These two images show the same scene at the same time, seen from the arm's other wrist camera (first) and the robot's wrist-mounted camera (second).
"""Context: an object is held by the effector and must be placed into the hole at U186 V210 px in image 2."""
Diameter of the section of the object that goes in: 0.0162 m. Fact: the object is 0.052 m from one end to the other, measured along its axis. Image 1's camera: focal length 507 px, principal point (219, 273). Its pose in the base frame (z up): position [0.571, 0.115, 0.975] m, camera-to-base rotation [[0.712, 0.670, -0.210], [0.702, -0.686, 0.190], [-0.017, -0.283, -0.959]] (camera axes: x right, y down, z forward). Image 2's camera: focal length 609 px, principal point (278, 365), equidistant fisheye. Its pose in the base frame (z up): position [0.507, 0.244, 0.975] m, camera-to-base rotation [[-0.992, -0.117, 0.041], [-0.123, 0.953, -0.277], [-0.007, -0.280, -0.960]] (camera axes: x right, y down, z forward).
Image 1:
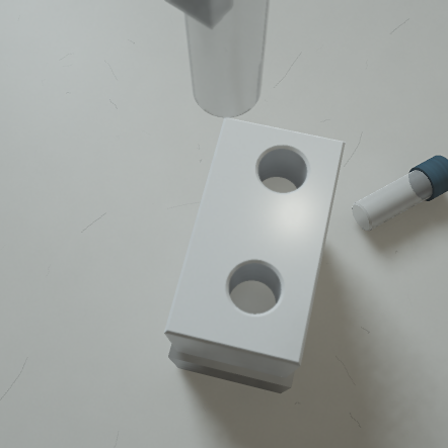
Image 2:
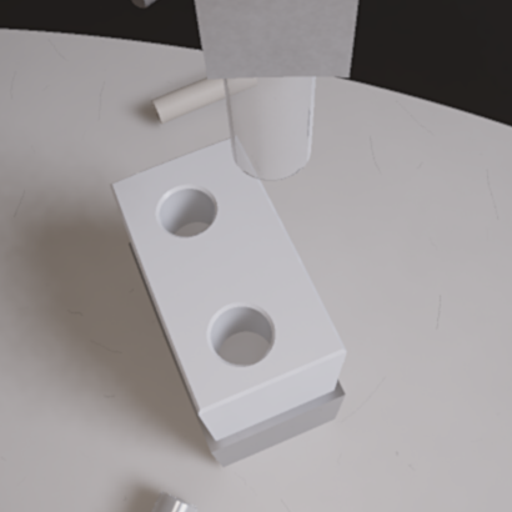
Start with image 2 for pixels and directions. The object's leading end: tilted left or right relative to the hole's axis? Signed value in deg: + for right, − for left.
0
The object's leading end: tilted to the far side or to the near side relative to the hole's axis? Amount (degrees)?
0°
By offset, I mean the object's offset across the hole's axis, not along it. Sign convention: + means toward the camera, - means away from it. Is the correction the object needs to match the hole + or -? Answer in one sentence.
The correction is -.
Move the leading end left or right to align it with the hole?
left
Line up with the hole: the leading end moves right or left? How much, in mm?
left, 23 mm
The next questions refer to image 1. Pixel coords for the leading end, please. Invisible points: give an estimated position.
(226, 90)
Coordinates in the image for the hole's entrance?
(255, 287)
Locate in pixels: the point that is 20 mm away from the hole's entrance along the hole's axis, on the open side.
(258, 269)
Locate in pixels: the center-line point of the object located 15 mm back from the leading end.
(226, 45)
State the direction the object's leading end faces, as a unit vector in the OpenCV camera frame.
[0.02, 0.28, 0.96]
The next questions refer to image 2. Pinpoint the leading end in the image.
(271, 151)
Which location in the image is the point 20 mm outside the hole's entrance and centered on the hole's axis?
(176, 174)
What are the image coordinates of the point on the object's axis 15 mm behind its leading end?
(270, 104)
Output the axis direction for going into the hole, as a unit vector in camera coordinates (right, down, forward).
[0.01, 0.28, 0.96]
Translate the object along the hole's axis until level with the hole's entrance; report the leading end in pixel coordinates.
(274, 269)
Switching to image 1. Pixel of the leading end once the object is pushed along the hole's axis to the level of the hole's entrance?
(227, 195)
